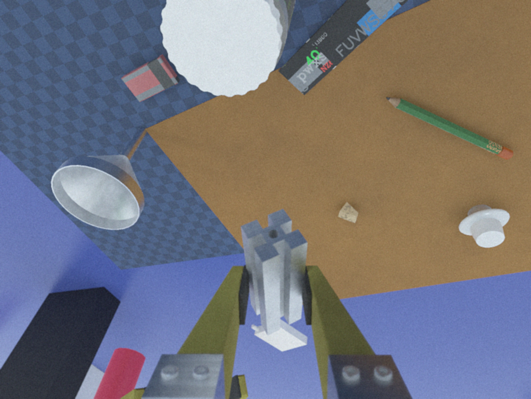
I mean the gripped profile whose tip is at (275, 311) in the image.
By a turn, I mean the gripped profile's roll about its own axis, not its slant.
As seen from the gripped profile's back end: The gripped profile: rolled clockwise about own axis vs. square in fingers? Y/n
no

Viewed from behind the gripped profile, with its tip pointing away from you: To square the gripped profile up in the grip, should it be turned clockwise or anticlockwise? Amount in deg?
clockwise, 28 deg

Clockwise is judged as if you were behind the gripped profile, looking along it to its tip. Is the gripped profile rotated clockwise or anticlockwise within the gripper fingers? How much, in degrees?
anticlockwise, 28 deg
